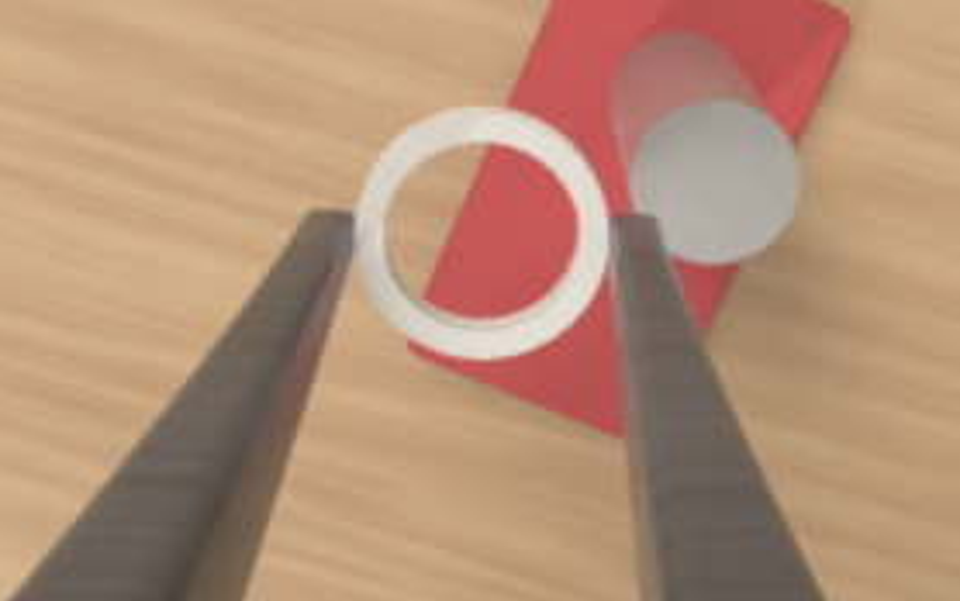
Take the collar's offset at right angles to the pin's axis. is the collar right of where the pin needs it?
no
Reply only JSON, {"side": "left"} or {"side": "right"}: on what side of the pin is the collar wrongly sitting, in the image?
{"side": "left"}
